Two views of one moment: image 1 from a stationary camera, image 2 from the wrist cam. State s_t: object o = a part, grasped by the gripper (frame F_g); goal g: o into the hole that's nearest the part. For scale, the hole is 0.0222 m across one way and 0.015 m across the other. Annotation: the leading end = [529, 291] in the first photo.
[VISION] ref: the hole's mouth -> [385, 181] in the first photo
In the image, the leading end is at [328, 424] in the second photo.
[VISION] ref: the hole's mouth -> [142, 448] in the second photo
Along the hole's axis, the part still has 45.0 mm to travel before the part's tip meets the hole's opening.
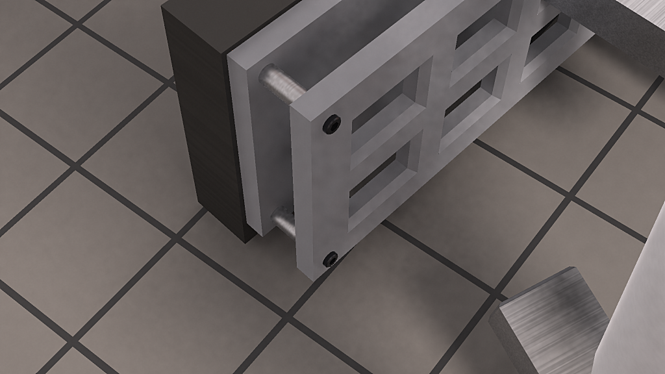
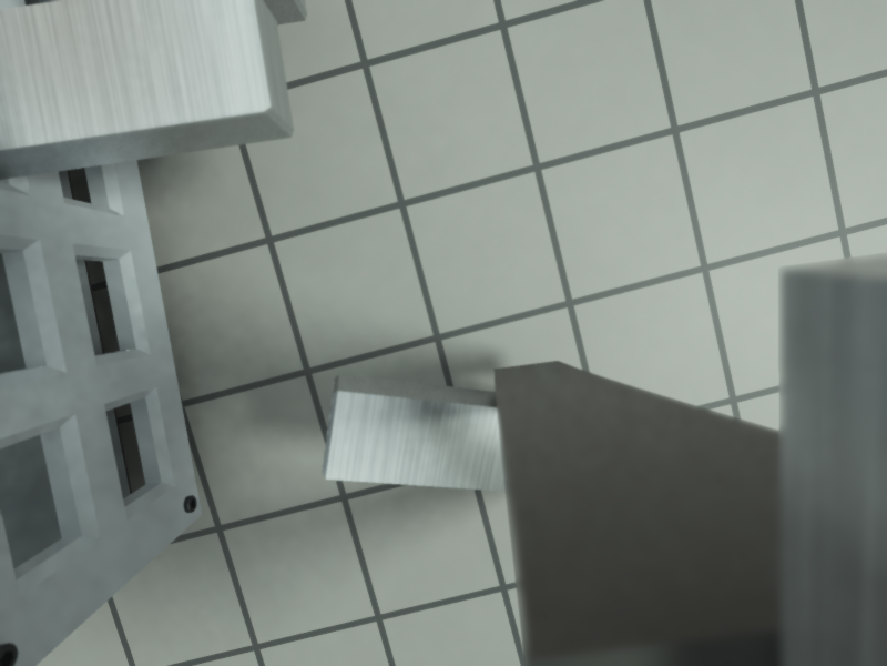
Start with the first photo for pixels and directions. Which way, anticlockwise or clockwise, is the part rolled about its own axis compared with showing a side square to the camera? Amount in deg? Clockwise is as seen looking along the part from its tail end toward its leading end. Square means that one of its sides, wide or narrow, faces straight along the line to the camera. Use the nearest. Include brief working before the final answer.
Across its leading end, its midline runs from [494, 309] to [563, 273]
Square to the camera, that would run from [494, 311] to [564, 270]
So it's rolled about 19° clockwise
Final answer: clockwise, 19 deg

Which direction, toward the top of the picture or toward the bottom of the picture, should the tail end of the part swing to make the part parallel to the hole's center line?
up

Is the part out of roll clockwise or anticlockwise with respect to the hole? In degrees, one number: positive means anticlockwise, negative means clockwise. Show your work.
Across its leading end, its midline runs from [494, 309] to [563, 273]
Matched to the hole, that would run from [495, 308] to [561, 274]
So it's rolled about 6° anticlockwise
Final answer: 6

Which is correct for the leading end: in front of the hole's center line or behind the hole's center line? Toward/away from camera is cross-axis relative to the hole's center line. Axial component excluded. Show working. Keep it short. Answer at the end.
The first photo: leading end at [529, 291], hole at [385, 181]
The second photo: leading end at [328, 424], hole at [142, 448]
Let g be the gap along the axis, d the offset away from the first photo's camera, and s the offset downward in the first photo
s ≈ -0.9 mm
In the first photo it looks 41.8 mm out along the axis: 0.94 g + 0.35 d = 41.8
In the second photo it looks -0.2 mm across the axis (down is positive): -0.67 d + 0.74 s = -0.2
Solving: g = 44.7 mm, d = -0.7 mm
Final answer: in front
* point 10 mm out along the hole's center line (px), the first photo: [415, 205]
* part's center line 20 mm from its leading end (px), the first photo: [575, 367]
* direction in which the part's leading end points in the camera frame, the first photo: [-0.47, -0.83, 0.30]
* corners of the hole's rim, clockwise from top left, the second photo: [112, 410], [153, 396], [169, 481], [131, 507]
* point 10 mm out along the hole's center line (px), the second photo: [184, 443]
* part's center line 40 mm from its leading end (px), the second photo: [491, 438]
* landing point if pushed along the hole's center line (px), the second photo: [139, 448]
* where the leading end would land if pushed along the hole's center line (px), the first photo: [386, 177]

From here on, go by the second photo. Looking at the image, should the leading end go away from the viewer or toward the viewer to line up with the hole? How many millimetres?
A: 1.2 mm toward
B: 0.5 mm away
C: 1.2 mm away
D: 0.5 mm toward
C

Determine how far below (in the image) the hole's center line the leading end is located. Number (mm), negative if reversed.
-0.2

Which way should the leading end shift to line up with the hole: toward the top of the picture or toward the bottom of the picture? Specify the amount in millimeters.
down, 0.2 mm
